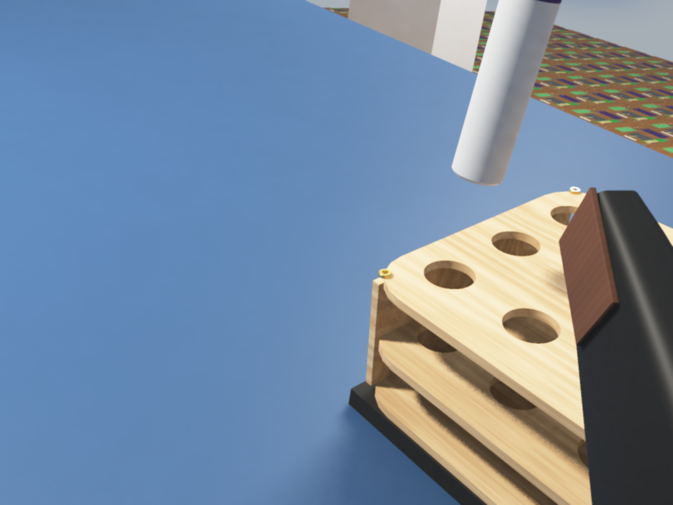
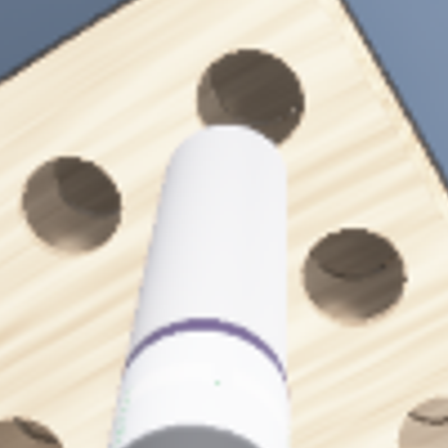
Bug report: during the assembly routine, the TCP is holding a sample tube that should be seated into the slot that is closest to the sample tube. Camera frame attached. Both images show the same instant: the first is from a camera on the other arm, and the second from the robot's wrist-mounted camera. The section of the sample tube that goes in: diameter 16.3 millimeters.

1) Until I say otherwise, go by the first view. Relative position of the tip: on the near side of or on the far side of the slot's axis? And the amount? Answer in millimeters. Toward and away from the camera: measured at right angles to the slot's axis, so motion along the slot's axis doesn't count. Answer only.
Far side, 1.0 mm
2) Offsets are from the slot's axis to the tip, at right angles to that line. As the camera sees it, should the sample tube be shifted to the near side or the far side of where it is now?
the near side
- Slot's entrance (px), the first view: (449, 274)
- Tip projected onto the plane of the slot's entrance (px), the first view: (462, 274)
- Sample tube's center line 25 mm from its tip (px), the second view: (217, 260)
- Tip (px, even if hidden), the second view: (226, 178)
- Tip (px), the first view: (476, 175)
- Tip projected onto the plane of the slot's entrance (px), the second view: (245, 127)
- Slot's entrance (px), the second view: (249, 102)
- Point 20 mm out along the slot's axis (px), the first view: (456, 222)
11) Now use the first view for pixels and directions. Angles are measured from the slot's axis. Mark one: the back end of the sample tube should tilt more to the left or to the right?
left
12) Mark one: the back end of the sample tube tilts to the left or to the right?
right
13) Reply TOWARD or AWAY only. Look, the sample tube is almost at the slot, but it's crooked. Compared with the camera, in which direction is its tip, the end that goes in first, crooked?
TOWARD
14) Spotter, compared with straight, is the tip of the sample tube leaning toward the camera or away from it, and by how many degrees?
Toward the camera, 6°
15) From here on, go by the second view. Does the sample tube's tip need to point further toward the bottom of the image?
Yes
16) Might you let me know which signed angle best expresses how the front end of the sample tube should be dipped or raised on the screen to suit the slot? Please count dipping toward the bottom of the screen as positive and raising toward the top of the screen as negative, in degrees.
+10°
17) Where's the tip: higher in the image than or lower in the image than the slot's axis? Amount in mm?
Lower, 4.2 mm
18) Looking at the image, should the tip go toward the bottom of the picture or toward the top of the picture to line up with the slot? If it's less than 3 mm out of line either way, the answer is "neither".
Up
